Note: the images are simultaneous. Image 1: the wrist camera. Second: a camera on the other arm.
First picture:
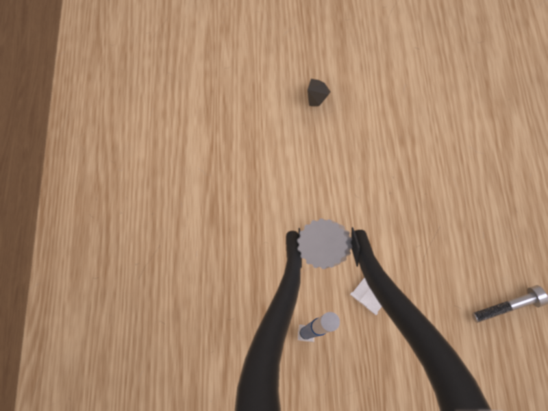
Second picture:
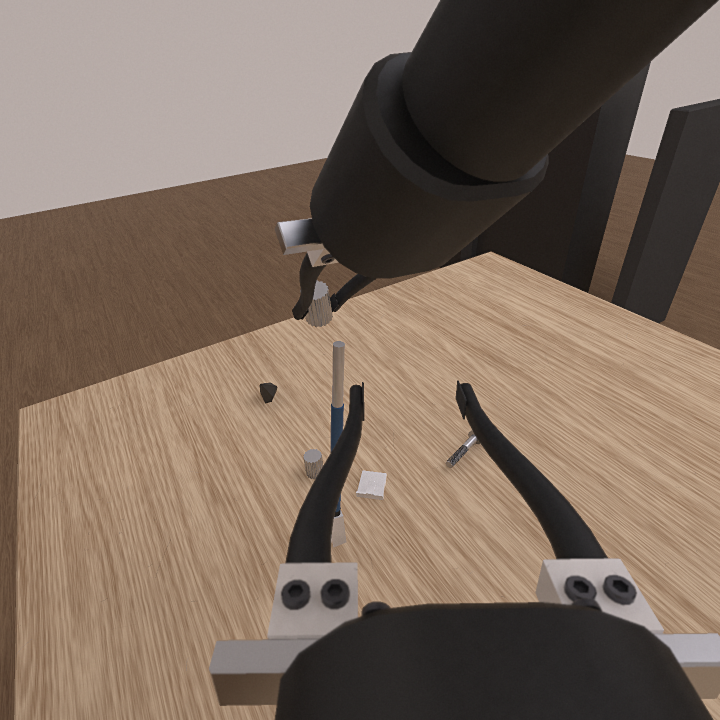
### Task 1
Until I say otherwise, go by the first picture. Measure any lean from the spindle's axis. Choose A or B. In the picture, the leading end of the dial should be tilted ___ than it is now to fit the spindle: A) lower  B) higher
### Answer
A

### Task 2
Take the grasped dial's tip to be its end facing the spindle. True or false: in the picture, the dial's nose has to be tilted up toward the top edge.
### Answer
False

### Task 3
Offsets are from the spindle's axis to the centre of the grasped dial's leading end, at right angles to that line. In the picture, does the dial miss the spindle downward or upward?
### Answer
It misses upward in the picture.

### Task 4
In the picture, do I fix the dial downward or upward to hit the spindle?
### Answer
Fix it downward in the picture.

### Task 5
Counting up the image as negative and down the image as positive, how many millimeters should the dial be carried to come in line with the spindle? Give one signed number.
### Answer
+29.1 mm

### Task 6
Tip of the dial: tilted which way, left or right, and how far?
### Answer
14° to the right

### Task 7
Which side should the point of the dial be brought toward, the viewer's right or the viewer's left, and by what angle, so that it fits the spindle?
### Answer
The viewer's left, 14°

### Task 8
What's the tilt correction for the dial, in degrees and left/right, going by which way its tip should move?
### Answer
14° left
